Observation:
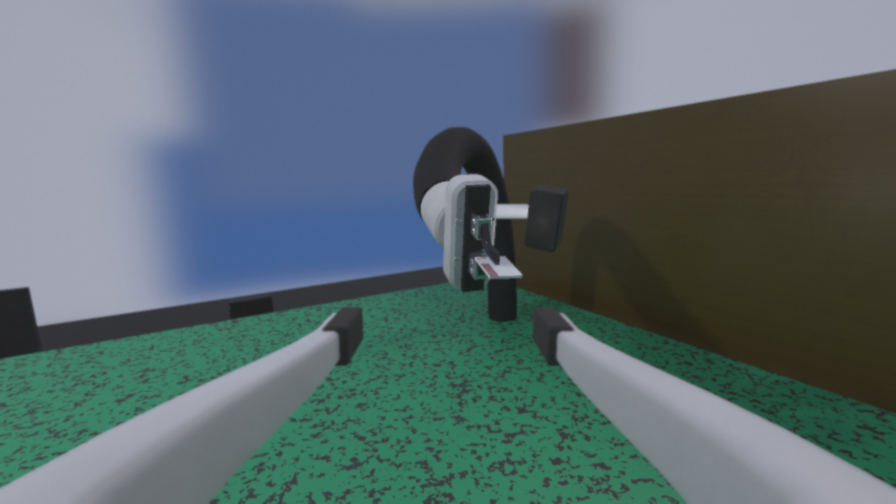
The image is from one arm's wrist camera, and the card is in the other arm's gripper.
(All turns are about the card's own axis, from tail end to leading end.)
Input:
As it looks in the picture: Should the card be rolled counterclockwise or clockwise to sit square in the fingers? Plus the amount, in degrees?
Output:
4.3° counterclockwise

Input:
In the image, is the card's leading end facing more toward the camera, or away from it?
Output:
Toward
